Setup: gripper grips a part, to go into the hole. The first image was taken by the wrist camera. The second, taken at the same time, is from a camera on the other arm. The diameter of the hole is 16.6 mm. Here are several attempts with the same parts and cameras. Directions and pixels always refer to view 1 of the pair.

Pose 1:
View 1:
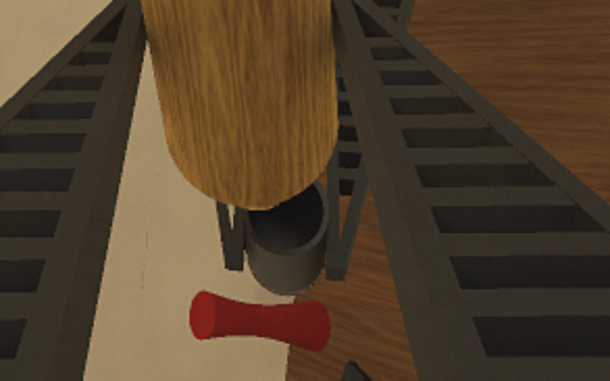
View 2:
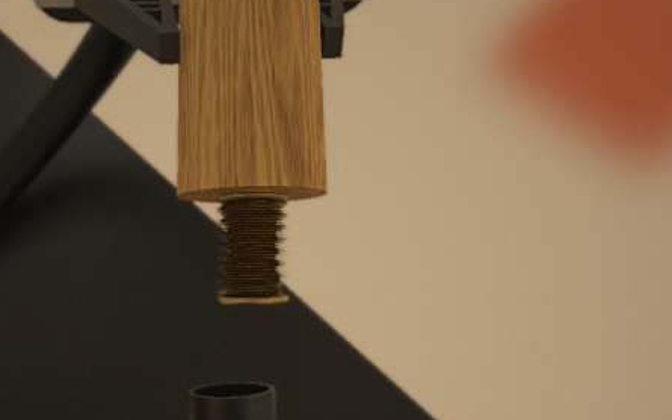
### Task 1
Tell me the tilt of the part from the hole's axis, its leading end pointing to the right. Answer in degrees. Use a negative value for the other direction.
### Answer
+2
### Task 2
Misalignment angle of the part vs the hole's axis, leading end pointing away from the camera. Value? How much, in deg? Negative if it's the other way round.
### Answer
-2
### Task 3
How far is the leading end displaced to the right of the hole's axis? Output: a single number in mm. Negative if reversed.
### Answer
-6

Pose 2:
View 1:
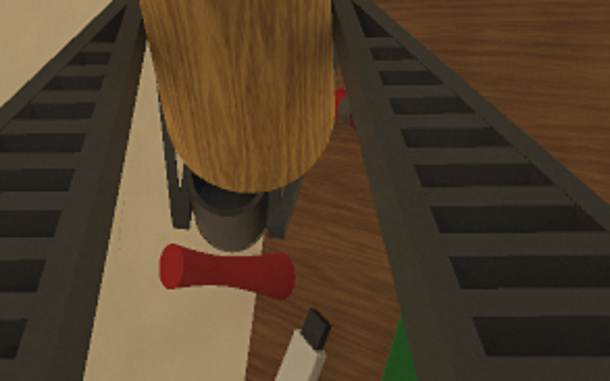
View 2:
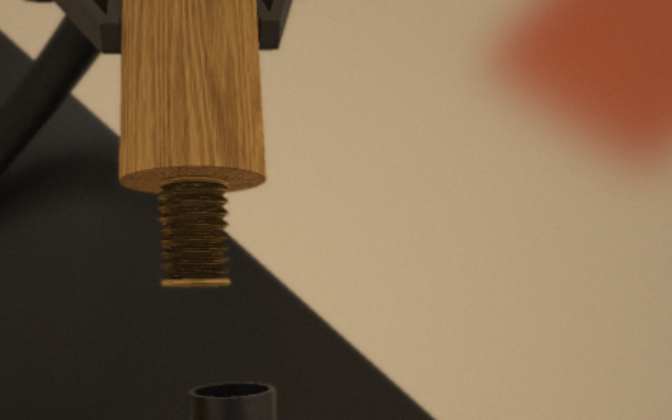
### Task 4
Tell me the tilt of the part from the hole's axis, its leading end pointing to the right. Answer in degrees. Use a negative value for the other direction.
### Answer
+2
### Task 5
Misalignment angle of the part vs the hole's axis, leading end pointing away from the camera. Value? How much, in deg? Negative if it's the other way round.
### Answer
+1
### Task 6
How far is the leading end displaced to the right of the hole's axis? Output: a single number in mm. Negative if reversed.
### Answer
+6

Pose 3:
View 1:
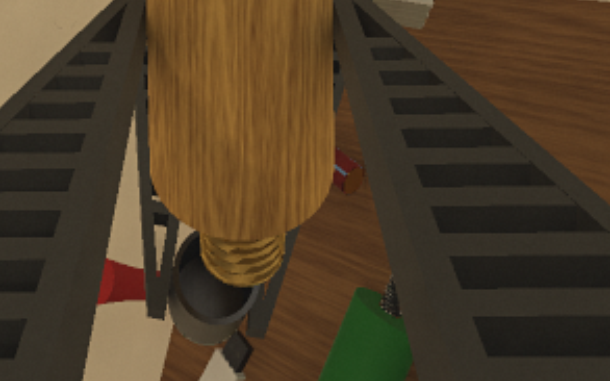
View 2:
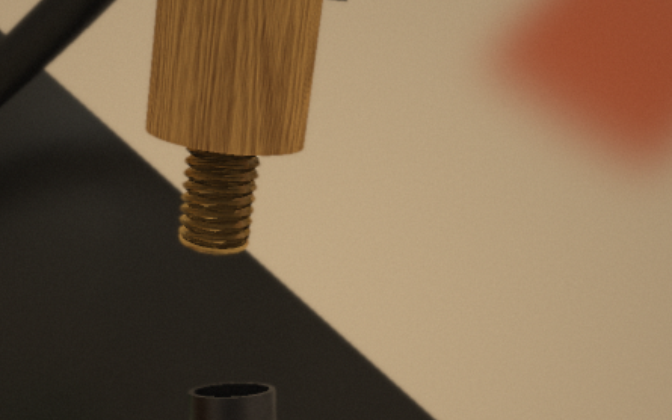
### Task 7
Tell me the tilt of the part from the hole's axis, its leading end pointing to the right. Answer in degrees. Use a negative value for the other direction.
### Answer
+5
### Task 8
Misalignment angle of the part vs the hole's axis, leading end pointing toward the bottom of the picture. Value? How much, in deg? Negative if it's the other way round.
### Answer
+25
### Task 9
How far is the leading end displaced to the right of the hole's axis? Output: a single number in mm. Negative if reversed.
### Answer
+2

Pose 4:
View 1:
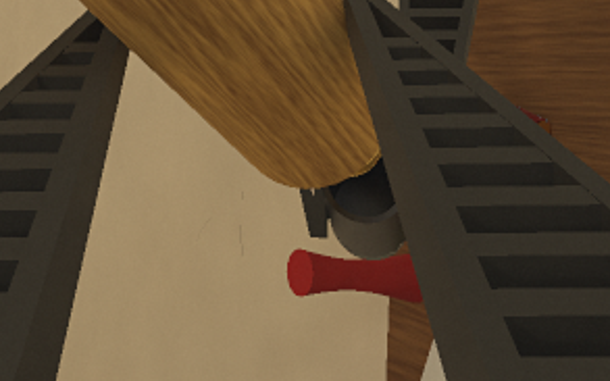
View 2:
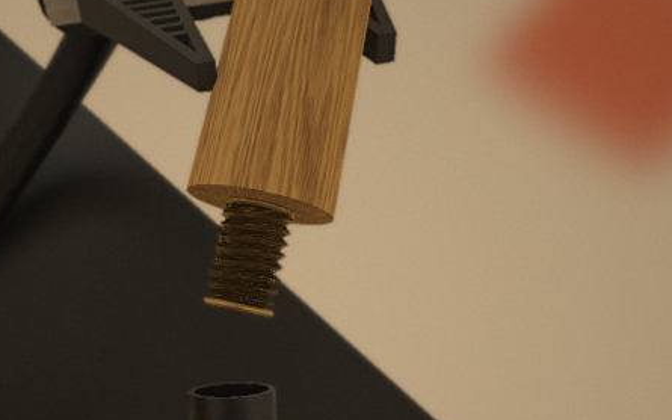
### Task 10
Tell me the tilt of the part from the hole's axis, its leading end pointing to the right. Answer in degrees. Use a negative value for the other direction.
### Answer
+15
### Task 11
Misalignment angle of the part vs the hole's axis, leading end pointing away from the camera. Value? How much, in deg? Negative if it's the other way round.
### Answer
+1
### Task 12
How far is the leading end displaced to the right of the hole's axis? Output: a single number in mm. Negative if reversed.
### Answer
-2
